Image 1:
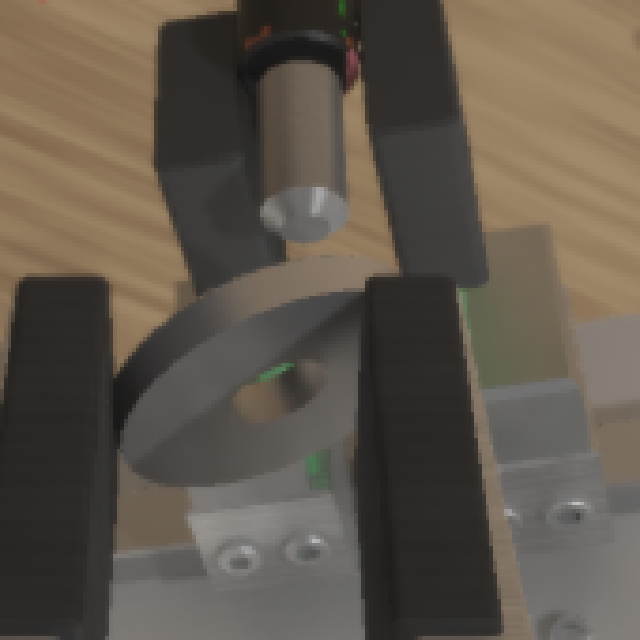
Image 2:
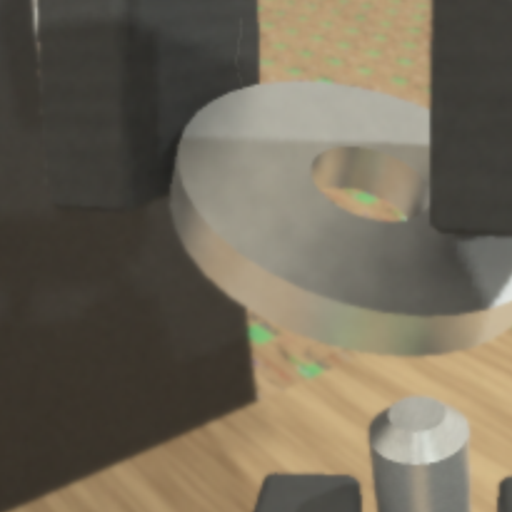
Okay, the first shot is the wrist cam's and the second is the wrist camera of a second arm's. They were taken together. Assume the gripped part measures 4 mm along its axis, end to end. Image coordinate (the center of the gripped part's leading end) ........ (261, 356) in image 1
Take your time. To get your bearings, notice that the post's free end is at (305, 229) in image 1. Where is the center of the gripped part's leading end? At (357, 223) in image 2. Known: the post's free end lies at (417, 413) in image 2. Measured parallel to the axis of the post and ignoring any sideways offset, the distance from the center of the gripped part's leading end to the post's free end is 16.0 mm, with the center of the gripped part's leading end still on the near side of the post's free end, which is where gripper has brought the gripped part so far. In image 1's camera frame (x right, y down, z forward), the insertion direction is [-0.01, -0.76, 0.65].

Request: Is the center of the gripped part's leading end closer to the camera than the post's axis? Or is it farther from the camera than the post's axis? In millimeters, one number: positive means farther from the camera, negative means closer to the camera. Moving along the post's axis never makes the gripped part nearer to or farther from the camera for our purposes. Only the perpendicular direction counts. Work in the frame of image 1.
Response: -2.8
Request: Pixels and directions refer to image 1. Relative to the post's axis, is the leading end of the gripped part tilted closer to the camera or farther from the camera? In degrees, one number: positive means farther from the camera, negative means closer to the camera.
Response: -3.5
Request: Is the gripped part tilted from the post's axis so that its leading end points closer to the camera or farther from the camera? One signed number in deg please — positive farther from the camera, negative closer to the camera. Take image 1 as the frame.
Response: -3.5
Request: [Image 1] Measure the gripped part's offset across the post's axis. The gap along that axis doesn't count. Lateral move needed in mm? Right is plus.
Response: 4.4 mm
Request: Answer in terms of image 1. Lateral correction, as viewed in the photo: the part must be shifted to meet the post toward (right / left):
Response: Right
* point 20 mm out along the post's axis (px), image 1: (313, 410)
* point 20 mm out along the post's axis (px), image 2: (402, 196)
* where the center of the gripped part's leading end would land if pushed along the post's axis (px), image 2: (373, 388)
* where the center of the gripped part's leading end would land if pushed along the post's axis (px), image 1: (257, 212)
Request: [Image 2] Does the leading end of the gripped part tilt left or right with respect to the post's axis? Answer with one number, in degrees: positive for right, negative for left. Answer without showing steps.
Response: -19.1
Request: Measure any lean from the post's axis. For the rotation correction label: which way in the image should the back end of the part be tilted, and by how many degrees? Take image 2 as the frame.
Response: Left, 19.1°
